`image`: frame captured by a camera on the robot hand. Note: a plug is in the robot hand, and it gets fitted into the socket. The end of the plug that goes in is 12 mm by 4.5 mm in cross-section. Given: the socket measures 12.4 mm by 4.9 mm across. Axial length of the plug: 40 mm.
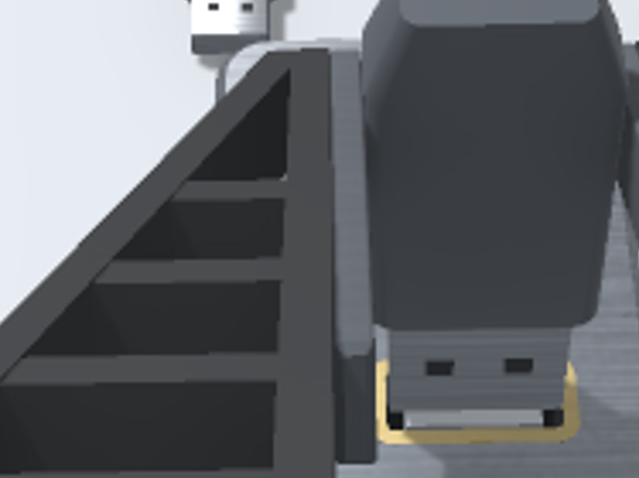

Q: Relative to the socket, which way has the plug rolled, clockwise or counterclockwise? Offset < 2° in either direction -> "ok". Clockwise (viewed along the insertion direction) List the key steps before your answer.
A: Across its bottom, its midline runs from x=387, y=386 to x=560, y=383
Matched to the socket, that would run from x=387, y=386 to x=560, y=383
So it's rolled about 0°
=> ok
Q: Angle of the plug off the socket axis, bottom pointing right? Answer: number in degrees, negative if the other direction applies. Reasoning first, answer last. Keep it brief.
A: Bottom at x=473, y=384
30 mm back along its center line: x=490, y=105
If it were straight, that would be at x=490, y=103
The difference has a component of 0.1 px right
At about 17.1 px/mm, that's 0.1 / 17.1 = 0.0 mm
Its top leans asin(0.0 / 30) = 0° that way
=> 0
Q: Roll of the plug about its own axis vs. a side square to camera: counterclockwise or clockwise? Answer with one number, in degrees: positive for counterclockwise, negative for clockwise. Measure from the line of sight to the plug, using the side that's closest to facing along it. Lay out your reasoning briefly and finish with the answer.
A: Across its bottom, its midline runs from x=387, y=386 to x=560, y=383
Square to the camera, that would run from x=388, y=378 to x=560, y=391
So it's rolled about 6° counterclockwise
=> +6
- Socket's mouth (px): x=473, y=399
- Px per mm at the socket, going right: 14.2
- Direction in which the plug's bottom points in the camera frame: [0.04, 0.66, 0.75]
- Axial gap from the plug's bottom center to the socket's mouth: 2.0 mm
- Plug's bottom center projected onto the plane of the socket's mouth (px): x=472, y=400
